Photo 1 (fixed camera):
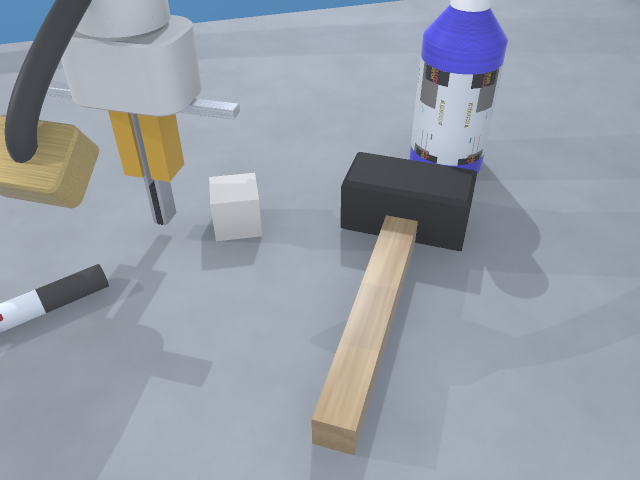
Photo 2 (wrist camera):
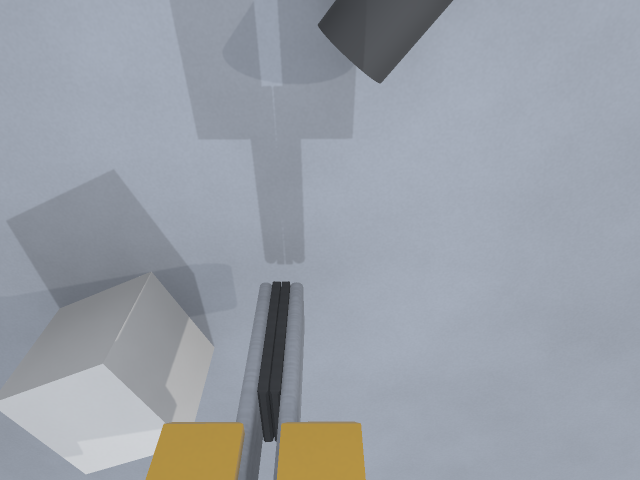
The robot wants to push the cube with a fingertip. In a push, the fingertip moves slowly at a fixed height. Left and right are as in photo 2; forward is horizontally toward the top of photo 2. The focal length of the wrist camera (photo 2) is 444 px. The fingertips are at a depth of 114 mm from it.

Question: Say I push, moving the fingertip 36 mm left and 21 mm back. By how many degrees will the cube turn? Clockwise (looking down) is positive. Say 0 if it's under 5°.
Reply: 24

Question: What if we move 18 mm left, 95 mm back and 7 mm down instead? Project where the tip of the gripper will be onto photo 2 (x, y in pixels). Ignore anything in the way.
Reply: (248, 478)
